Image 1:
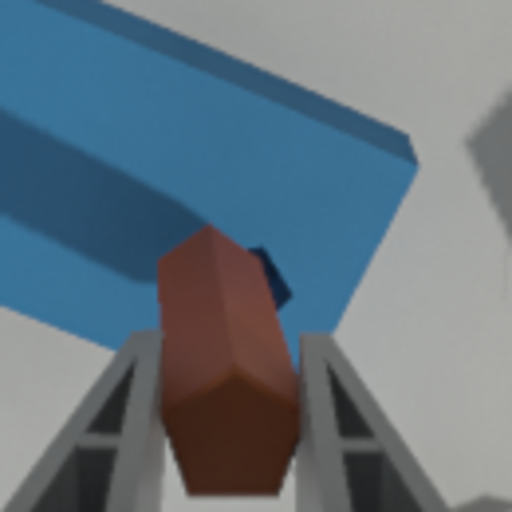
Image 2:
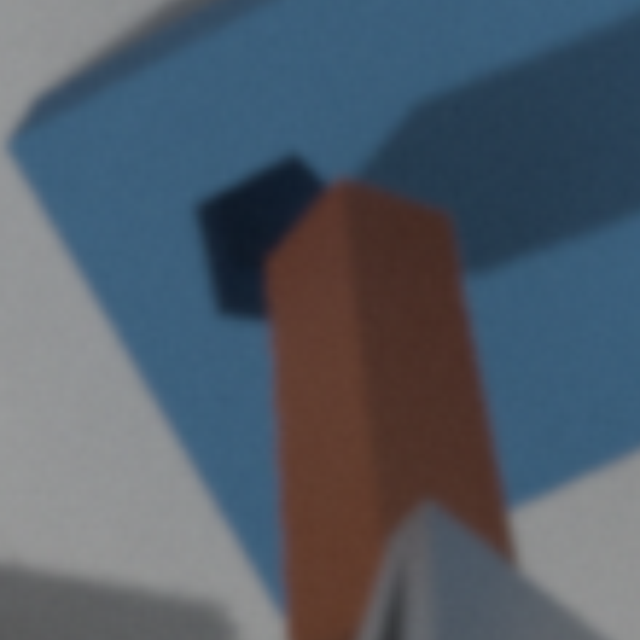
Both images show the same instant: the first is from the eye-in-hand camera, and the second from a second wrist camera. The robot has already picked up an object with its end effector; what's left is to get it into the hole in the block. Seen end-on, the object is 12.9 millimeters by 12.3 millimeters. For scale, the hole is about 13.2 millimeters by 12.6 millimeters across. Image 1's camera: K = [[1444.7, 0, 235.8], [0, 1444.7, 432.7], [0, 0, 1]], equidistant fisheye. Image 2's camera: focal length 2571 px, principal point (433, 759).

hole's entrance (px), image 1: (241, 290)
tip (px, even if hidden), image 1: (208, 274)
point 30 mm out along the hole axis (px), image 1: (240, 391)
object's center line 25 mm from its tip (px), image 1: (216, 324)
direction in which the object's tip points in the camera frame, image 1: [-0.05, -0.33, 0.94]
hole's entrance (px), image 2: (282, 248)
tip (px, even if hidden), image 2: (365, 262)
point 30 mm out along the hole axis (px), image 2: (252, 384)
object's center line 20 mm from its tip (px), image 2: (382, 396)
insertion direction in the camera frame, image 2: [0.01, -0.45, 0.89]
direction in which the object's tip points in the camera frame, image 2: [-0.07, -0.58, 0.81]
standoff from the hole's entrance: 5.3 mm
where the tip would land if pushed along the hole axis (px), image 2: (368, 241)
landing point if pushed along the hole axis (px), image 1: (210, 259)

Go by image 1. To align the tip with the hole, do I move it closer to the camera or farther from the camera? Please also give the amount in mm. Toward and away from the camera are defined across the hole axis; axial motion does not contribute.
4.2 mm farther

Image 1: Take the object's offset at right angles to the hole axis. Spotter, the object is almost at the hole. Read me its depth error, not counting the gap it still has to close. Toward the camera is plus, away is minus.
+4.2 mm

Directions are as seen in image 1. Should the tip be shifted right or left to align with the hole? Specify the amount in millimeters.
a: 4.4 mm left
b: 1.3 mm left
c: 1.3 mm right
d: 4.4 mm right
d

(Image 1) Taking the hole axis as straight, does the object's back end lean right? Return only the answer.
yes

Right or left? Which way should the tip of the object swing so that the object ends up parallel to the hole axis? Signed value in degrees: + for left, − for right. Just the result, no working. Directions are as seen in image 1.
-3

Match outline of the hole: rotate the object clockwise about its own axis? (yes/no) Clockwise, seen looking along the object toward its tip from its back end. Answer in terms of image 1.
yes

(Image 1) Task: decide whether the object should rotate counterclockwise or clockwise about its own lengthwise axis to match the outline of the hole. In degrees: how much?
23 degrees clockwise

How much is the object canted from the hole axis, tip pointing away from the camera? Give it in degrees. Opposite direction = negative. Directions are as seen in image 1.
9
